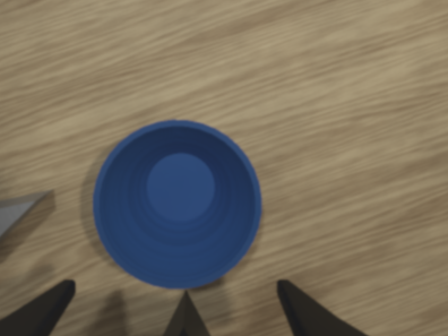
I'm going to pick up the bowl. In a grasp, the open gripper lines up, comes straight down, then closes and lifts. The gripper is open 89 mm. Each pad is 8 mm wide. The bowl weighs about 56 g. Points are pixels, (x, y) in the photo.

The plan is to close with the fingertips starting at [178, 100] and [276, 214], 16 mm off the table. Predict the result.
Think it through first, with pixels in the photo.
Way in: clear.
The fingers overlap it by 22 mm from their tips.
They meet a corner or a slope.
That's too steep for friction to hold.
Answer: It slips out as the fingers close.
